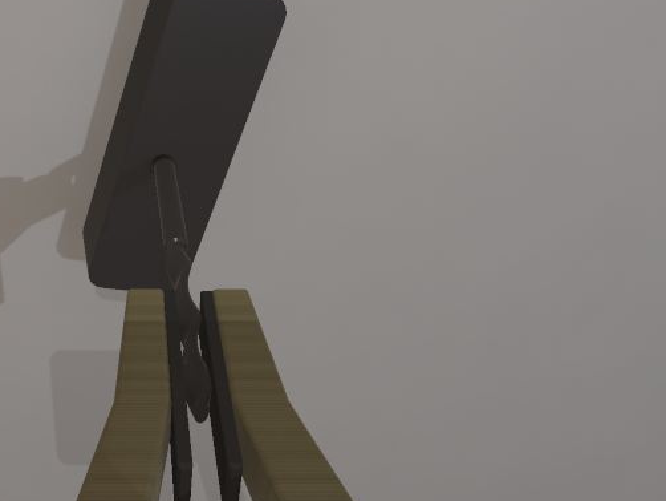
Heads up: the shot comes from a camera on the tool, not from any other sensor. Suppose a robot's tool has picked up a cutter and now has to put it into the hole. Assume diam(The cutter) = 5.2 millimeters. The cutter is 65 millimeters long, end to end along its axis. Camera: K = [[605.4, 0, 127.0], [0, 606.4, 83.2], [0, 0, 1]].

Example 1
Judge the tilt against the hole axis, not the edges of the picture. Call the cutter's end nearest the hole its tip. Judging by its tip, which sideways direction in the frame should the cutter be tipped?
Left

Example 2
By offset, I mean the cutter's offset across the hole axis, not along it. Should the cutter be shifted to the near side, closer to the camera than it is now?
No
